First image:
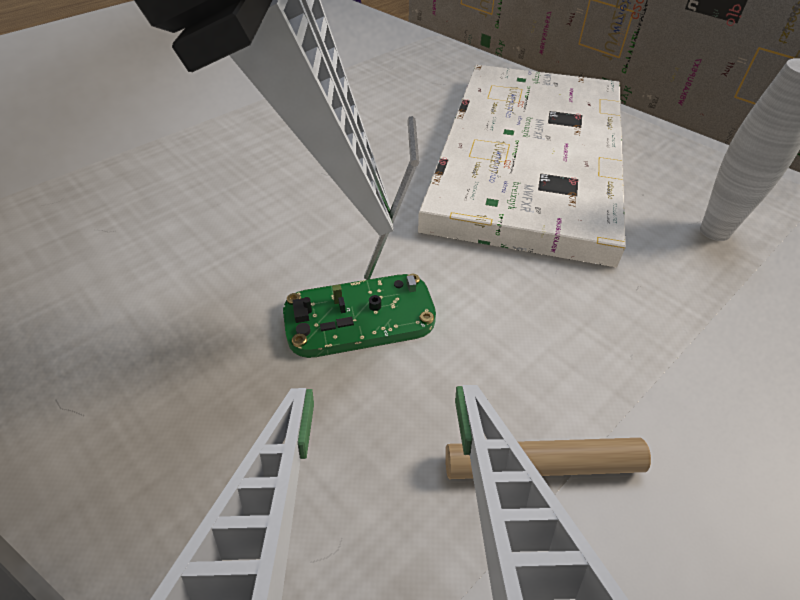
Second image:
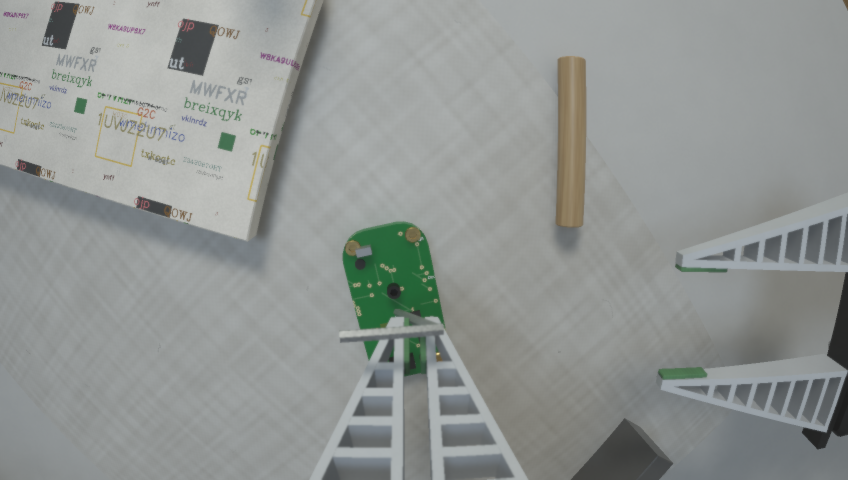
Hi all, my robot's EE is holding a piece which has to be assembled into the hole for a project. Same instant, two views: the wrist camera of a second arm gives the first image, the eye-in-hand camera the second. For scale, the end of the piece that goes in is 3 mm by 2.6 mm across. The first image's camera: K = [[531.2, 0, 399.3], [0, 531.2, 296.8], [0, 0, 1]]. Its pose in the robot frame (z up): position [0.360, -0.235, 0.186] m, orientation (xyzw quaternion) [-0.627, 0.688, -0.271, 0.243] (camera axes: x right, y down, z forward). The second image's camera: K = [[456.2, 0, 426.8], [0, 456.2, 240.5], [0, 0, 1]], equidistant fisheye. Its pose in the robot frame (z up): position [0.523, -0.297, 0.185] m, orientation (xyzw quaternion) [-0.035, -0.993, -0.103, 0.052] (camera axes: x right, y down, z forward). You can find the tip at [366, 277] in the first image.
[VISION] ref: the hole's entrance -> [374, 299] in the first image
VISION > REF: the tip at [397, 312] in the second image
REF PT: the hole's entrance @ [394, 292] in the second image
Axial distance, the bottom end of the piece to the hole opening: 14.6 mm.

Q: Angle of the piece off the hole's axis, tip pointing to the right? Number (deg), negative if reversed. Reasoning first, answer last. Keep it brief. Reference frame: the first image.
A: Tip at [366, 277]
50 mm back along its center line: [401, 192]
If it were straight, that would be at [361, 178]
The difference has a component of 39.5 px to the right
At about 2.82 px/mm, that's 39.5 / 2.82 = 14.0 mm
Its back end leans asin(14.0 / 50) = 16° that way, so its tip points to the left
Answer: -16

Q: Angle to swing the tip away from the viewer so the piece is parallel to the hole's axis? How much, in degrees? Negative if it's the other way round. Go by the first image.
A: -7

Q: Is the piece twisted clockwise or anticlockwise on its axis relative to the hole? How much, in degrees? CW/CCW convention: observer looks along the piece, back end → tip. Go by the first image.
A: Hard to tell from this view: somewhere between 35 degrees clockwise and 2 degrees clockwise. A closer look or another angle would help.
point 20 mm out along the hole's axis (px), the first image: [373, 267]
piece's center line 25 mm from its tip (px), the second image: [408, 317]
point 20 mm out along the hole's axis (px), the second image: [396, 309]
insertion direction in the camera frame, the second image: [-0.11, -0.20, 0.97]
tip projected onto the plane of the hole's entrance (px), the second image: [395, 299]
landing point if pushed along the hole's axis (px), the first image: [368, 300]
